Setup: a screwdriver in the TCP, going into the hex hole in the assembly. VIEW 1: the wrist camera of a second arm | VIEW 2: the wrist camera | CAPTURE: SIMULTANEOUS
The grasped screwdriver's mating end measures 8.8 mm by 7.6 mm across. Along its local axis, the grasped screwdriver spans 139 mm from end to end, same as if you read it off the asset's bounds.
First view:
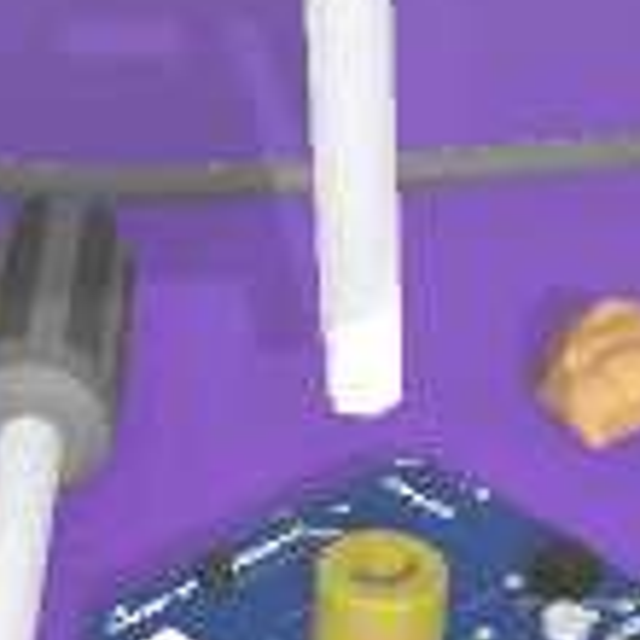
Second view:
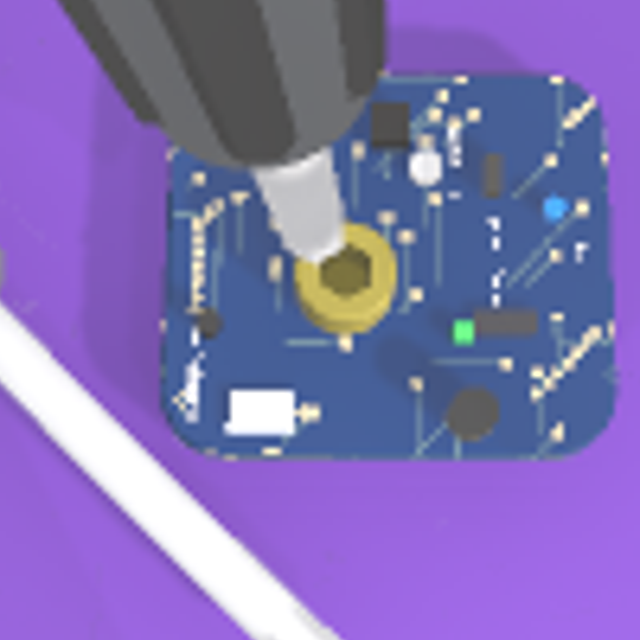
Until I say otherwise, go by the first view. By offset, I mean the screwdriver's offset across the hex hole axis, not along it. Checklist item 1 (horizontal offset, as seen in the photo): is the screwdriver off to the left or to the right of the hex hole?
Left
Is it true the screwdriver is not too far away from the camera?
No
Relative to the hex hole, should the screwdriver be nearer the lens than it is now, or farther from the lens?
Nearer
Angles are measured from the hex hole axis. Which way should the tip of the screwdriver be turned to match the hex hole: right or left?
Left
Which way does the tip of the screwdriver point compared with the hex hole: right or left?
Right
